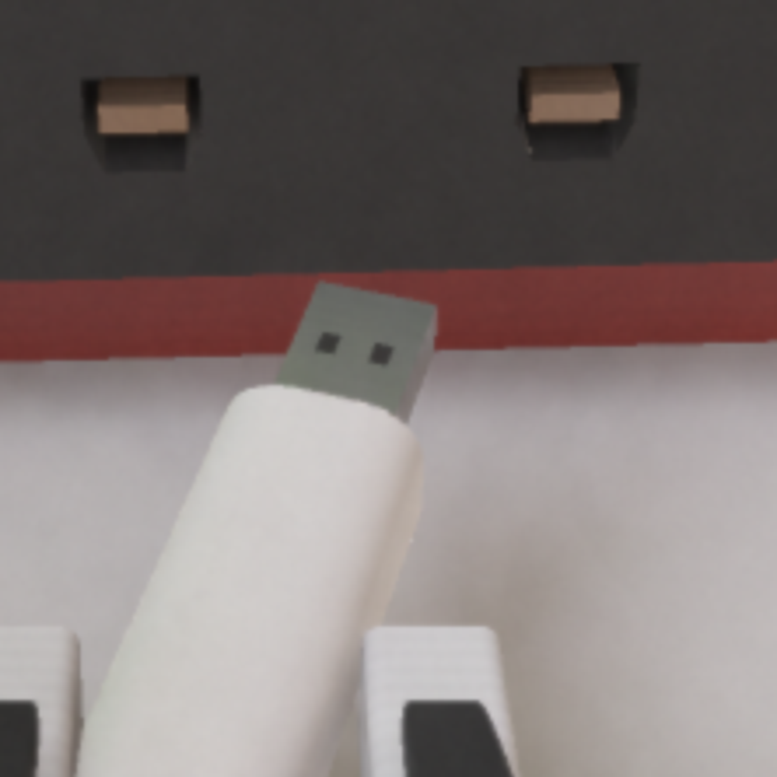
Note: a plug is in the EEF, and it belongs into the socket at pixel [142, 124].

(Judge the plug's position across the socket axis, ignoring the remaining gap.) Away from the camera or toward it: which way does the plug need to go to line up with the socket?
toward
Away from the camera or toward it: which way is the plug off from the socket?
away
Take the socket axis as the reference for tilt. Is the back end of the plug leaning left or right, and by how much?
Left, 18°
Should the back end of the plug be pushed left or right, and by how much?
Right, 18°
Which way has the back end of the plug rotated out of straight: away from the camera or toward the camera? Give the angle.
Away from the camera, 9°
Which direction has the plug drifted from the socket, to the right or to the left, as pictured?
It has drifted to the right.
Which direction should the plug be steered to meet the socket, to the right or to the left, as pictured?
It should be steered to the left.
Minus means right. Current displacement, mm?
-16.0 mm
